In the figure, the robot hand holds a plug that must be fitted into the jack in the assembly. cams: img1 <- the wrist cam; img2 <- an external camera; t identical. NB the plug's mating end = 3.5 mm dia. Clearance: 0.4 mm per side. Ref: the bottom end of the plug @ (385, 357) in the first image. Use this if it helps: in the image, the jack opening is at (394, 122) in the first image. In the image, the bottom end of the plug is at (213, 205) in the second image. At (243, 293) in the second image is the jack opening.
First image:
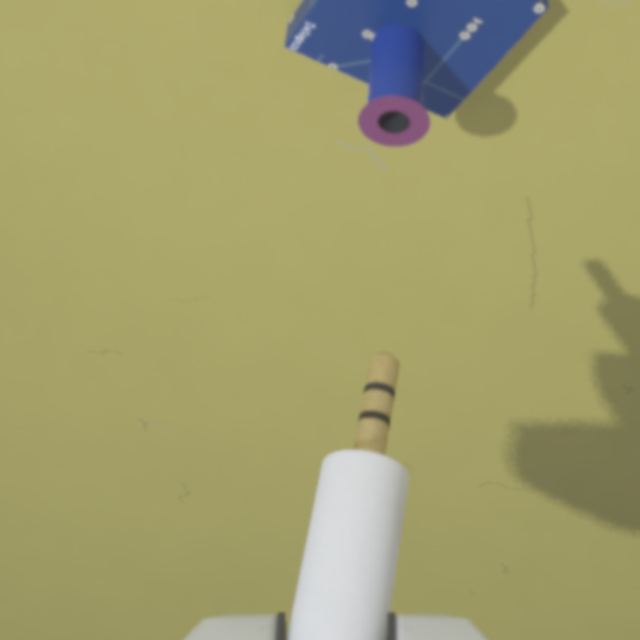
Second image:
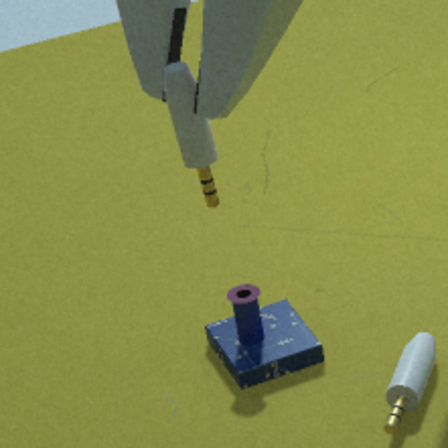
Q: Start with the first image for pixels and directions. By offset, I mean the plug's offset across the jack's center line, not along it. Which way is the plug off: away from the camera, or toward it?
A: away
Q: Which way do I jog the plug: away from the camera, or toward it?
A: toward
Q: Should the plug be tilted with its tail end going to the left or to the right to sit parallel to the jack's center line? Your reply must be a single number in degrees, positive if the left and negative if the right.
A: -6
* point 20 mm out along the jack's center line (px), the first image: (387, 244)
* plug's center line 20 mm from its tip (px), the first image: (356, 525)
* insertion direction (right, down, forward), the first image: [0.06, -0.75, 0.66]
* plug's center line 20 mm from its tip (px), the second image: (195, 139)
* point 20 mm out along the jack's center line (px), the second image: (232, 232)
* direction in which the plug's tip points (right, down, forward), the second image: [0.16, 0.80, 0.58]
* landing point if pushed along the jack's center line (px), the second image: (231, 304)
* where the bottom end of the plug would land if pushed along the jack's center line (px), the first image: (396, 151)
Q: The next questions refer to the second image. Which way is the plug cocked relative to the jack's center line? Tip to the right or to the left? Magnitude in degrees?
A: right, 5 degrees
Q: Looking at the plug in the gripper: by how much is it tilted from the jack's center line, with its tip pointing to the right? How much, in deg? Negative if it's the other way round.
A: 5
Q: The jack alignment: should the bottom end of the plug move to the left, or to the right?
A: right
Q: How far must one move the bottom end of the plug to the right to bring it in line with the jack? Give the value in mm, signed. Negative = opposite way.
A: 4
